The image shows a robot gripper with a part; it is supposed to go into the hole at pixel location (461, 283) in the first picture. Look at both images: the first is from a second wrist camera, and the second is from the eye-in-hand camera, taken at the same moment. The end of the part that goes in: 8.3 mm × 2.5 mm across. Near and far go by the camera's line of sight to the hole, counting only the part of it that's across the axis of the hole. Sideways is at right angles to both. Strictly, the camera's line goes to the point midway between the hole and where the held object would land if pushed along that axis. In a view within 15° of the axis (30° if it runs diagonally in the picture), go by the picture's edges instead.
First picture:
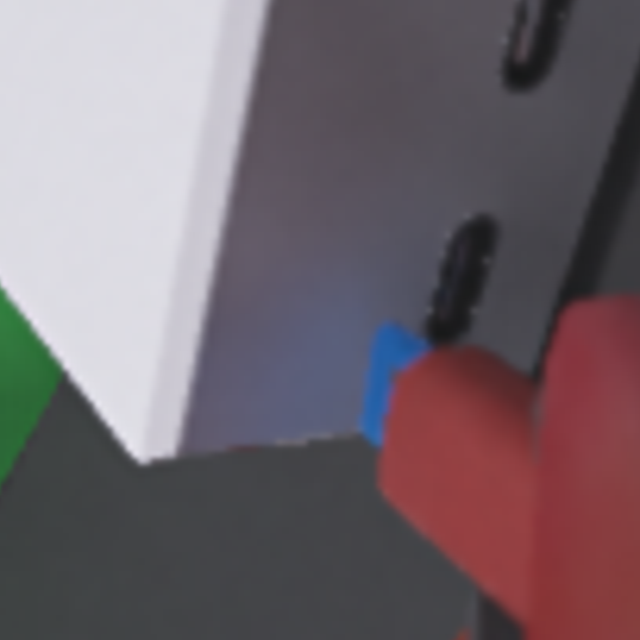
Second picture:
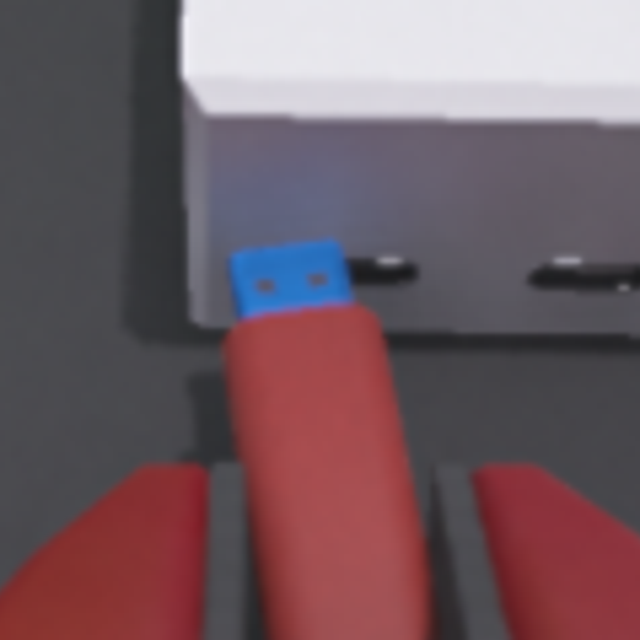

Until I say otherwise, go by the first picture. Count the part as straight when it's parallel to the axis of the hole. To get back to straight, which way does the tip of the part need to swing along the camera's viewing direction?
Toward the camera

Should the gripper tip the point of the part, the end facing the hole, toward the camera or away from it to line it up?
Toward the camera

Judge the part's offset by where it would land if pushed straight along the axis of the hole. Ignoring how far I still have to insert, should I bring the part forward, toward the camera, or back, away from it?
I should bring it back.

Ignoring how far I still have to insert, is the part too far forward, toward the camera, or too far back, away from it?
It's too far forward.

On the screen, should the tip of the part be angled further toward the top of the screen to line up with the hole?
Yes

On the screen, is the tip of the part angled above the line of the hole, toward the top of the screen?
No

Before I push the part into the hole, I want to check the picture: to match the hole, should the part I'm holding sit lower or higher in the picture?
higher

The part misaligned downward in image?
Yes
